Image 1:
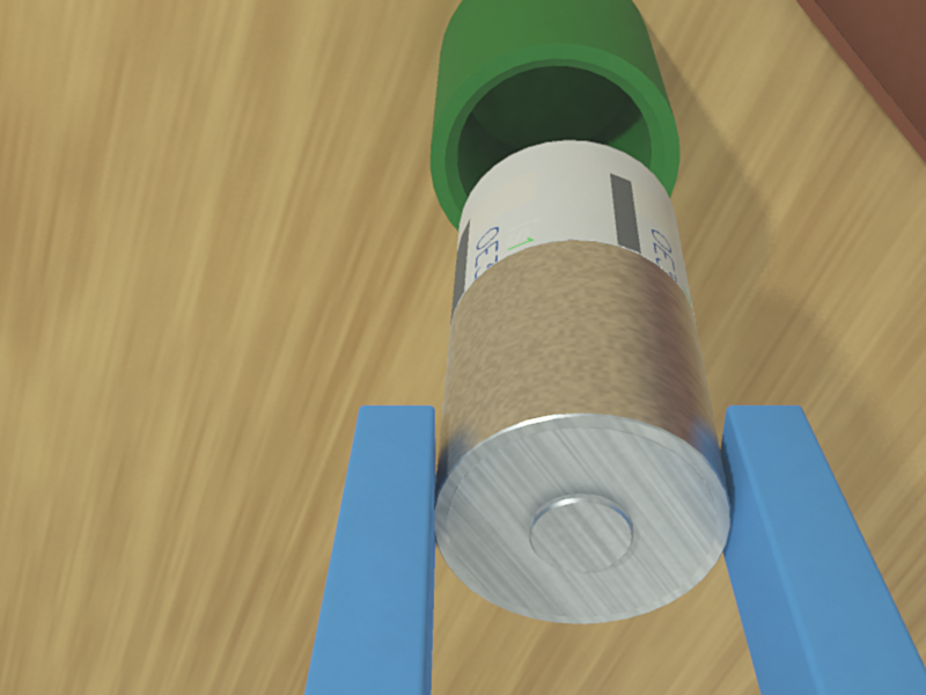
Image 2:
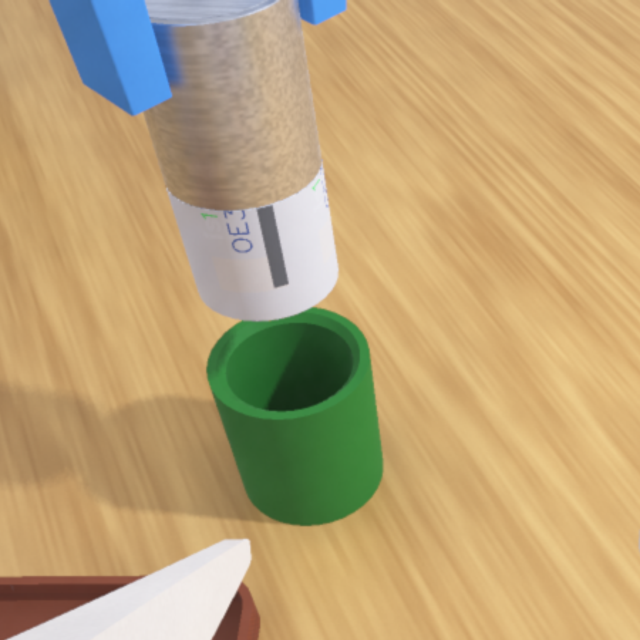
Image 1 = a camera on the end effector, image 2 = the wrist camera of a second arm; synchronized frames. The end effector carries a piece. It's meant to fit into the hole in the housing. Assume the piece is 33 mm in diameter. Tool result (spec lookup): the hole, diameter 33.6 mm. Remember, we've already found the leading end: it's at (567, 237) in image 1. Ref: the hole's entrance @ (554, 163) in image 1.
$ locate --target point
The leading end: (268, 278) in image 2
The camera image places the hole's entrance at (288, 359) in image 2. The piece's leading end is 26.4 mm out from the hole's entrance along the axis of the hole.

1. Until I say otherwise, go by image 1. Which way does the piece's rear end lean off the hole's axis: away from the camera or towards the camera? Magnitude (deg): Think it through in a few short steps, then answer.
If it were straight, the piece would be seen about 30° from end-on
It's seen about 32° from end-on
Its rear end leans 32 - 30 = 2° away from the camera, so its leading end points towards the camera
Answer: 2° away

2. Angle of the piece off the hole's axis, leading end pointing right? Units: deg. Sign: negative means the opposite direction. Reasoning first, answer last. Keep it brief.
Leading end at (567, 237)
50 mm back along its center line: (577, 461)
If it were straight, that would be at (589, 449)
The difference has a component of 12.8 px left
At about 8.53 px/mm, that's 12.8 / 8.53 = 1.5 mm
Its rear end leans asin(1.5 / 50) = 2° that way, so its leading end points right
Answer: 2

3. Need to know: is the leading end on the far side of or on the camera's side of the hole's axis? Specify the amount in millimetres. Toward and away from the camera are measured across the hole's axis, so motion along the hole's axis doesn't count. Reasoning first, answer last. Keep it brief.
Image 1: leading end at (567, 237), hole at (554, 163)
Image 2: leading end at (268, 278), hole at (288, 359)
Let g be the gap along the axis, d the offset away from image 1's camera, and s the offset to the right in image 1
s ≈ 0.8 mm
In image 1 it looks 11.2 mm out along the axis: 0.44 g + 0.9 d = 11.2
In image 2 it looks 19.1 mm out along the axis: 0.75 g + 0.52 d - 0.42 s = 19.1
Solving: g = 26.2 mm, d = -0.3 mm
Answer: 0.3 mm to the camera's side

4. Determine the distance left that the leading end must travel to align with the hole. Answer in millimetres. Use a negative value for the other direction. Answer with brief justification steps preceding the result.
Leading end at (567, 237), hole at (554, 163)
Gap along the axis ≈ 26.4 mm
Pushed straight in, it lands at (559, 160)
Its miss has a component of 4.9 px right
Scale that way ≈ 5.87 px/mm
Offset = 4.9 / 5.87 = 0.8 mm
Answer: 0.8
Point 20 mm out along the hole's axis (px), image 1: (559, 220)
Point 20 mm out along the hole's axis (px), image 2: (274, 297)
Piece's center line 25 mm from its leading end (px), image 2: (245, 176)
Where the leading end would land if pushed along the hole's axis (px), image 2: (287, 362)
